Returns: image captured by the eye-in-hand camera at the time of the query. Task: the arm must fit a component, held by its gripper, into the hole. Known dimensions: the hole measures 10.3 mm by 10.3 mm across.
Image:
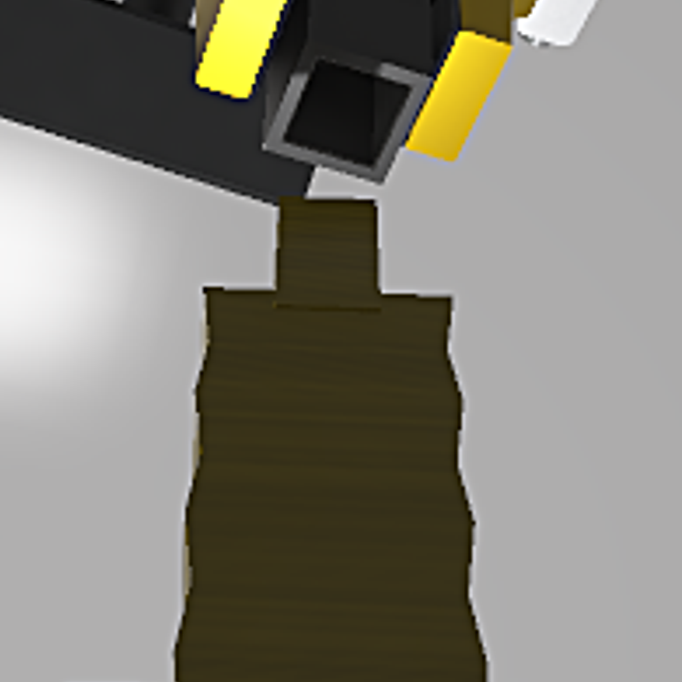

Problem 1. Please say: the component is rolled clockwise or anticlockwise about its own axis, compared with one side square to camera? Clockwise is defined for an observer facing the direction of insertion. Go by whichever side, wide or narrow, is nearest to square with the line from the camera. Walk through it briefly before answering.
Across its tip, its midline runs from (278, 236) to (369, 239)
Square to the camera, that would run from (278, 239) to (369, 236)
So it's rolled about 4° clockwise
Final answer: clockwise

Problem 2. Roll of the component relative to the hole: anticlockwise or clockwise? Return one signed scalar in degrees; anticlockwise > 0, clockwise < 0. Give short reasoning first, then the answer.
Across its tip, its midline runs from (278, 236) to (369, 239)
Matched to the hole, that would run from (281, 225) to (366, 250)
So it's rolled about 17° anticlockwise
Final answer: 17

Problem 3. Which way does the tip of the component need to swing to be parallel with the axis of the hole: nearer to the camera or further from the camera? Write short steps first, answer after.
Tip at (324, 238)
50 mm back along its center line: (325, 570)
If it were straight, that would be at (311, 609)
The difference has a component of 37.4 px nearer to the camera
At about 8.24 px/mm, that's 37.4 / 8.24 = 4.5 mm
Its rear end leans asin(4.5 / 50) = 5° that way, so its tip points further from the camera
Final answer: nearer

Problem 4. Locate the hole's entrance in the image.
(346, 114)

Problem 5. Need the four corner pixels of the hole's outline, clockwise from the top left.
(317, 59), (410, 87), (373, 167), (284, 140)

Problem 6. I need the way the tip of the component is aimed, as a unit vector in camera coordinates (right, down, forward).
[0.08, -0.71, 0.70]

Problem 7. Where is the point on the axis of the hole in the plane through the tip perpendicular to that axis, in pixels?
(343, 229)

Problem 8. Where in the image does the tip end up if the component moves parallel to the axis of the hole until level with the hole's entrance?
(327, 123)
